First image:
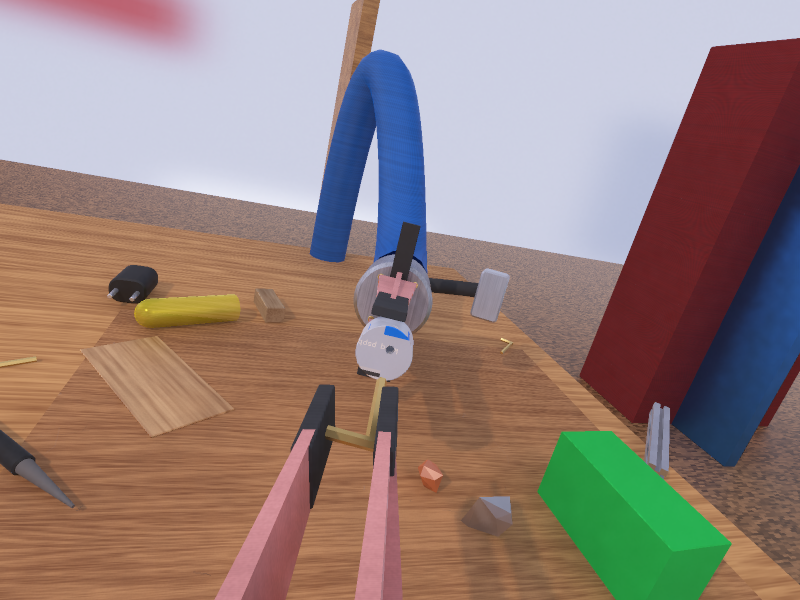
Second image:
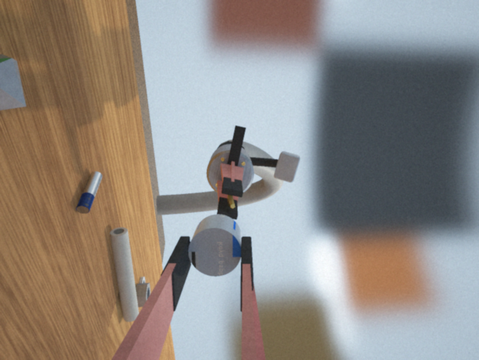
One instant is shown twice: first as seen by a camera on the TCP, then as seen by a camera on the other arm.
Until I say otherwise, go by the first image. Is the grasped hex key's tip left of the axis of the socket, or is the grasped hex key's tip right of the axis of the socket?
Left
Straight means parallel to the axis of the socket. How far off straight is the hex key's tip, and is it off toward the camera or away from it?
6.8°, toward the camera
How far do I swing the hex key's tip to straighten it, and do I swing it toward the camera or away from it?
6.8°, away from the camera
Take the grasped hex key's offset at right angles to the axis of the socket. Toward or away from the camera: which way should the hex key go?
Away from the camera
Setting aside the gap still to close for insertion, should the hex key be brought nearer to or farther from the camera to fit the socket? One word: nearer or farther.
farther
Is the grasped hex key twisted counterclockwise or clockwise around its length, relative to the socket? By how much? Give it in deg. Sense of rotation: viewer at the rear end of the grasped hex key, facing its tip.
Hard to tell from this view: probably between 24.0° clockwise and 6.0° counterclockwise. A closer look or another angle would help.
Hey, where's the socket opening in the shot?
x=389, y=349
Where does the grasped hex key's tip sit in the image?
x=381, y=381
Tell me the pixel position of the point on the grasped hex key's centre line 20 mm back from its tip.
x=377, y=408
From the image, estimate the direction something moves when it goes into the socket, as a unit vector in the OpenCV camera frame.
[0.03, -0.19, 0.98]
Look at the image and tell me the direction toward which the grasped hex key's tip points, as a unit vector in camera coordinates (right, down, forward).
[0.04, -0.31, 0.95]
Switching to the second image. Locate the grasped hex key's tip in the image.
x=232, y=206
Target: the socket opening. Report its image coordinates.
x=222, y=232
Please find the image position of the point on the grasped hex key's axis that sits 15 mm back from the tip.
x=231, y=200
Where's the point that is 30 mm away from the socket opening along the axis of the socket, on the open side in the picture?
x=225, y=215
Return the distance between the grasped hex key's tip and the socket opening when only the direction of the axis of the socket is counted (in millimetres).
54.2
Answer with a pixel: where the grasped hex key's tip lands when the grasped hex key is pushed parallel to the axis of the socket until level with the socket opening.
x=229, y=234
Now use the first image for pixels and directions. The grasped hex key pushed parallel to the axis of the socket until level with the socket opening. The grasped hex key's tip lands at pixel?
x=389, y=341
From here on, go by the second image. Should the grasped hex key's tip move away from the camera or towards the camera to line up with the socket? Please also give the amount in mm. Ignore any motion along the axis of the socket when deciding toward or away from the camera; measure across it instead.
0.4 mm towards
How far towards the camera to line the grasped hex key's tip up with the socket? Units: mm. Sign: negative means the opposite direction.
+0.4
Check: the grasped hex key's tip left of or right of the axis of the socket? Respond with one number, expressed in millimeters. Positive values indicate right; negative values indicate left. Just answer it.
+4.2
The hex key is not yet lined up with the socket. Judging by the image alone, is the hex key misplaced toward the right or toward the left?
Toward the right
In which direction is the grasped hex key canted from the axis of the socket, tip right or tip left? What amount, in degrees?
6.9° right
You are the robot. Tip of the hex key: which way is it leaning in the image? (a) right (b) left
a
